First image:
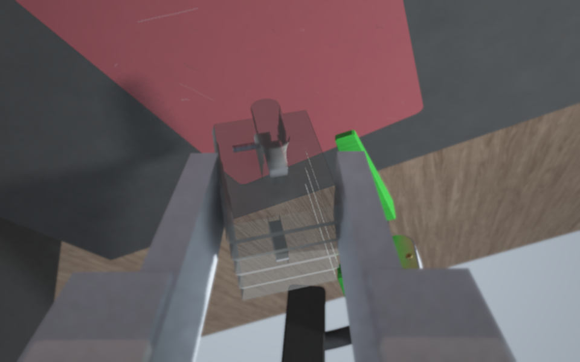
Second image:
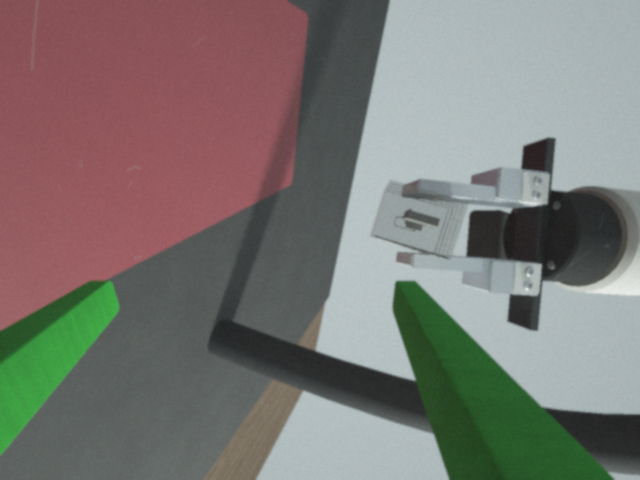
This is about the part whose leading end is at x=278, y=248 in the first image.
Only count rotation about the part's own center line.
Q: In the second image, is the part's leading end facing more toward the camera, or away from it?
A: Toward
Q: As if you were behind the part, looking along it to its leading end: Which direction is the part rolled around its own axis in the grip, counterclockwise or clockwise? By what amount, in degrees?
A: 12° counterclockwise
